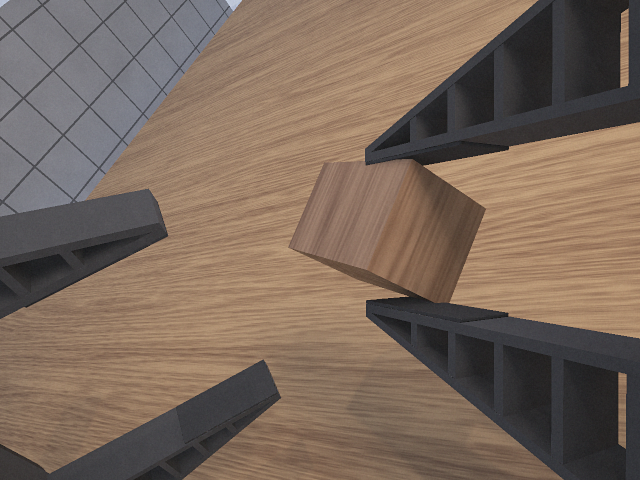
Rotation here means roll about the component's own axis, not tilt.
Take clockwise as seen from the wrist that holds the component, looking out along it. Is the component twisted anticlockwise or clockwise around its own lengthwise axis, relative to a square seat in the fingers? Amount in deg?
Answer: Clockwise, 23.5°
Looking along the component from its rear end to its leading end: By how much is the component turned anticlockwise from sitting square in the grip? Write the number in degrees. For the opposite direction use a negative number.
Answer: -23.5
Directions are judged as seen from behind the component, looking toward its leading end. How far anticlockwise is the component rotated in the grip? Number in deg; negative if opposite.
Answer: -23.5
